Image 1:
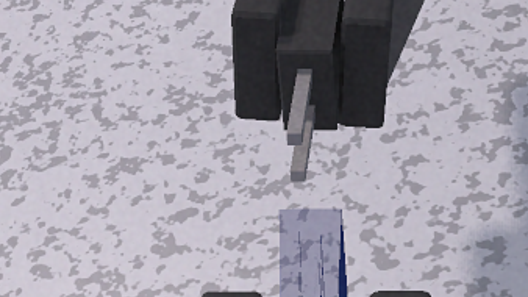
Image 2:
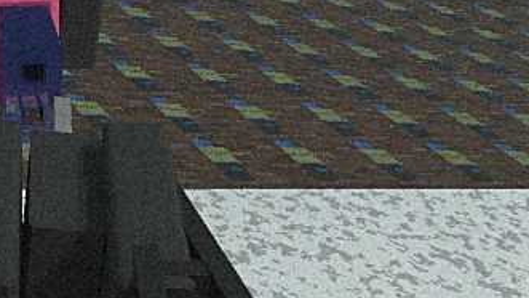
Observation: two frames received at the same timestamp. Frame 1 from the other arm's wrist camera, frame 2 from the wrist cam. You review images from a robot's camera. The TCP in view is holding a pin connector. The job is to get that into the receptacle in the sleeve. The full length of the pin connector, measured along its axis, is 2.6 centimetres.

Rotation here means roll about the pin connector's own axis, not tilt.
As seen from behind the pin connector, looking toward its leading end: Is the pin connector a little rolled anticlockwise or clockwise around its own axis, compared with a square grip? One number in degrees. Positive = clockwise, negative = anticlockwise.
4

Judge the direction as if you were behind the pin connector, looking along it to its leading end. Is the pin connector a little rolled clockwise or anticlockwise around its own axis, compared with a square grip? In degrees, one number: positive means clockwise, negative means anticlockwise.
4
